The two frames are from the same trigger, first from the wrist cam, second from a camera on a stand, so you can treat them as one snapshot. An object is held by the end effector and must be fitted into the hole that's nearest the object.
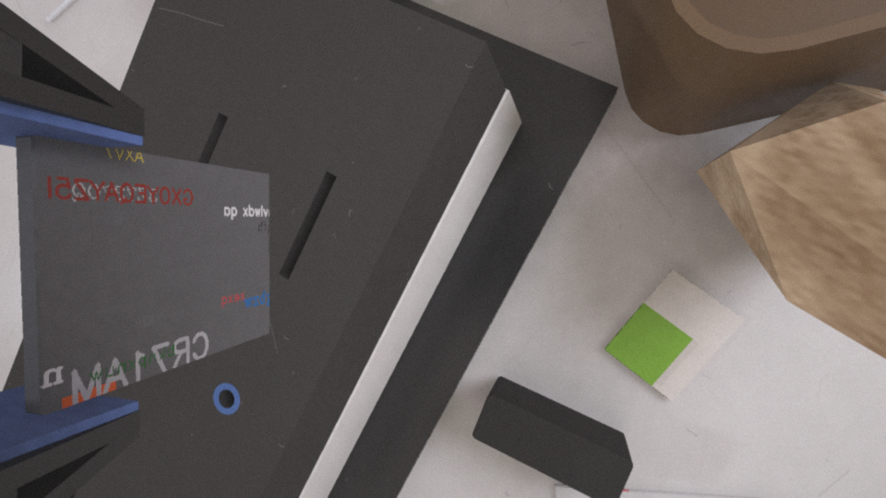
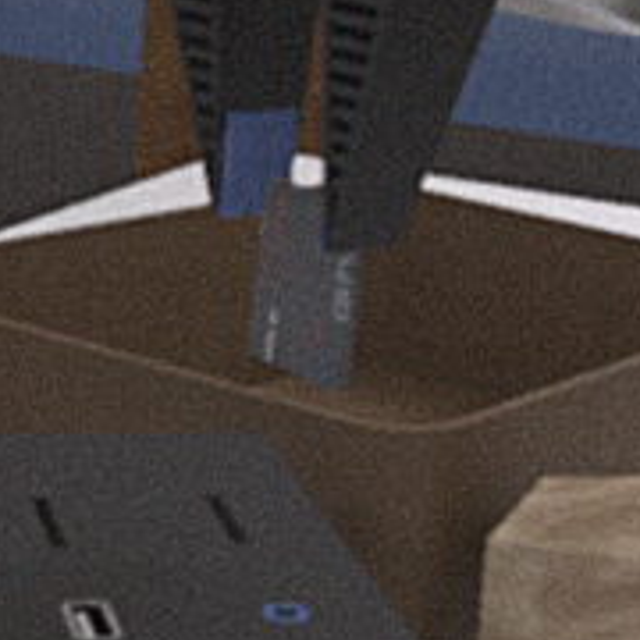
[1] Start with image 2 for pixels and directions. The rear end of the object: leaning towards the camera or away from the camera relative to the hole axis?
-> Towards
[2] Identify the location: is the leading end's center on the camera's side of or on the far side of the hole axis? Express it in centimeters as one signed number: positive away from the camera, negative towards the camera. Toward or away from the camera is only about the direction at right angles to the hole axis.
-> 0.20
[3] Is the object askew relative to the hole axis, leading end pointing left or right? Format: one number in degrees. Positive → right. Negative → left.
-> -2
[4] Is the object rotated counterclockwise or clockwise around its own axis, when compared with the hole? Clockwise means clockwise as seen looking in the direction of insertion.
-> Counterclockwise
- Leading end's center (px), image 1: [264, 254]
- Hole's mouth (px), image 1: [307, 226]
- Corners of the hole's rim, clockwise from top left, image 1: [326, 171], [336, 176], [288, 280], [278, 274]
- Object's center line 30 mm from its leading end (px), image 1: [53, 275]
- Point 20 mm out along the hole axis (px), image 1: [243, 221]
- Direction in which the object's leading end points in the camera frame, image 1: [0.26, -0.05, 0.96]
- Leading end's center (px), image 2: [296, 372]
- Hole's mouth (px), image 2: [226, 518]
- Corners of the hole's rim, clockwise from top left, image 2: [203, 495], [218, 495], [249, 543], [234, 543]
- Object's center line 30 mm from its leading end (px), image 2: [315, 204]
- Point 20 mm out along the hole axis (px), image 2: [234, 408]
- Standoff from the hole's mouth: 2.66 cm
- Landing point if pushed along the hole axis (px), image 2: [284, 518]
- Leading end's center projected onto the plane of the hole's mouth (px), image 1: [345, 251]
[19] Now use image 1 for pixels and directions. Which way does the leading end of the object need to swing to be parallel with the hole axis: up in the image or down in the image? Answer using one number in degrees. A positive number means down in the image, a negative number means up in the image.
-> 2
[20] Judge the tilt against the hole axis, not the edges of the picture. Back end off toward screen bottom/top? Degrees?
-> Toward screen bottom, 2°
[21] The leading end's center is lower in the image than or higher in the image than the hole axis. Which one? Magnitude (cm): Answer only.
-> Lower, 0.51 cm
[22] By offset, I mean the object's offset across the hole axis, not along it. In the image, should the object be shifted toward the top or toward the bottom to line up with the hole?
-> Toward the top
